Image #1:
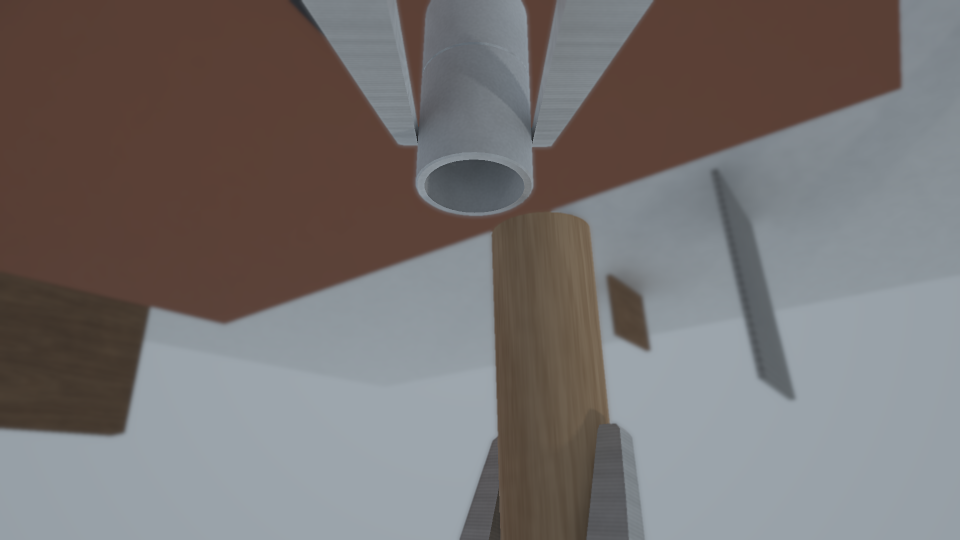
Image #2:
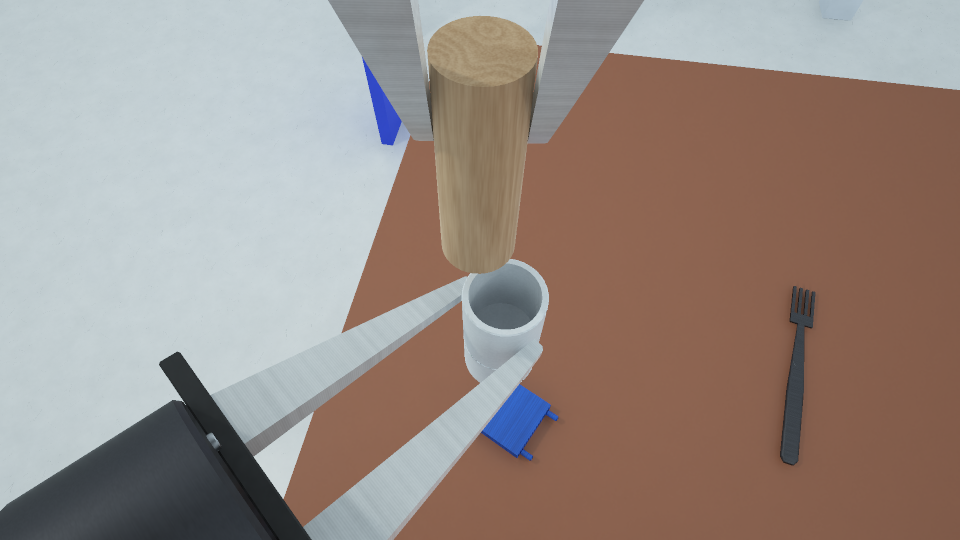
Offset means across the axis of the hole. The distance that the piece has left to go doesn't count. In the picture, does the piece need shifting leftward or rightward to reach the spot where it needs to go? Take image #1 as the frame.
It needs shifting leftward.
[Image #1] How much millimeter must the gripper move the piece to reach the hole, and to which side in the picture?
15 mm to the left
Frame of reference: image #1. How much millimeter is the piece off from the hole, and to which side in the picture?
15 mm to the right
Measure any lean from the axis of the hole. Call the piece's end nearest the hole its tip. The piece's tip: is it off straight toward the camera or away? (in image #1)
Toward, by 2°.
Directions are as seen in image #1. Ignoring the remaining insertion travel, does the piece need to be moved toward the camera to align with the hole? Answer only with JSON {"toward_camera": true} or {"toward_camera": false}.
{"toward_camera": true}
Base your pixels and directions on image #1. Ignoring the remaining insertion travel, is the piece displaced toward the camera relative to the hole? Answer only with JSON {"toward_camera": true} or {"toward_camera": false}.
{"toward_camera": false}
